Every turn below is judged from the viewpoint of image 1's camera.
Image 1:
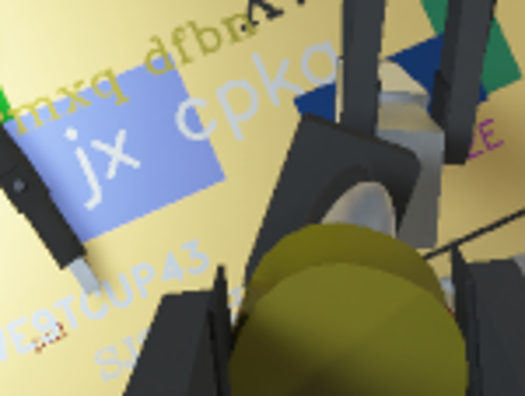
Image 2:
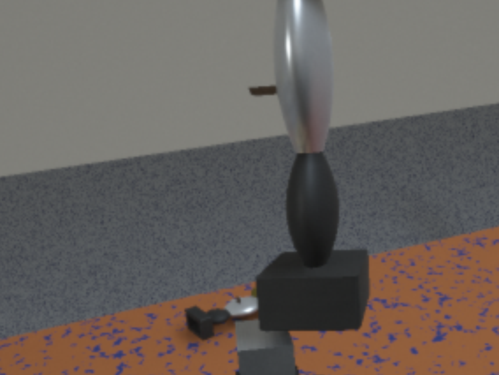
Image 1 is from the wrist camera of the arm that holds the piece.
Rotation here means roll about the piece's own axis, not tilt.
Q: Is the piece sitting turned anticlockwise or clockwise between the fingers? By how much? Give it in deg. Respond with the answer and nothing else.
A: Clockwise, 26 degrees
